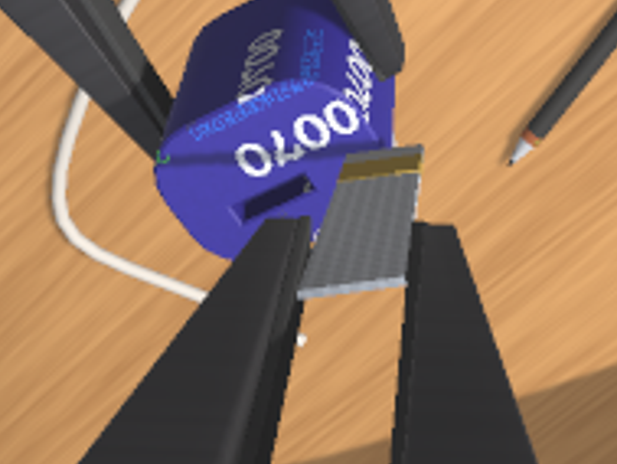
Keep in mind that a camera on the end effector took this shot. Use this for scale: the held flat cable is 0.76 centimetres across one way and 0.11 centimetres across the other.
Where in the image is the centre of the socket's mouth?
(272, 199)
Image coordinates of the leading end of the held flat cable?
(385, 154)
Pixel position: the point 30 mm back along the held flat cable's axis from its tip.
(361, 248)
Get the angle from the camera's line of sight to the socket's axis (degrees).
35 deg
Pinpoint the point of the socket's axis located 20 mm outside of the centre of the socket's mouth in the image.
(249, 327)
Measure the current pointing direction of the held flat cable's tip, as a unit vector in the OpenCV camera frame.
[0.01, -0.17, 0.99]
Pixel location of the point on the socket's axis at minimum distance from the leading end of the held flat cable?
(269, 215)
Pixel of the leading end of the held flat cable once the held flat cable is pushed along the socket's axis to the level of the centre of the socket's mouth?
(386, 139)
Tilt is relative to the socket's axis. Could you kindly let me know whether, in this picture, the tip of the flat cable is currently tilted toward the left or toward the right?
The tip is tilted toward the right.
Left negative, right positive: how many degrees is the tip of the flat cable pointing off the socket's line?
4°
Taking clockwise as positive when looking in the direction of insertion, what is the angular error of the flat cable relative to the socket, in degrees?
20°
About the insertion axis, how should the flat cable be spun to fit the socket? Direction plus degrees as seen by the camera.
CCW 20°
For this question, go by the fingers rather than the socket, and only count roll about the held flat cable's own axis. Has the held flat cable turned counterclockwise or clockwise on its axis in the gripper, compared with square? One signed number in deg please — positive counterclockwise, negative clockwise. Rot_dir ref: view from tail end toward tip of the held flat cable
+10
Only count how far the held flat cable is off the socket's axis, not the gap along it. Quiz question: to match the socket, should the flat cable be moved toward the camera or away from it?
Away from it
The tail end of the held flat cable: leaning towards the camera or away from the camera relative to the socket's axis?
towards
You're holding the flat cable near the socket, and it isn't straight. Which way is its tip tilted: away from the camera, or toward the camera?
away
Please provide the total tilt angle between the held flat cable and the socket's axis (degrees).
19 deg
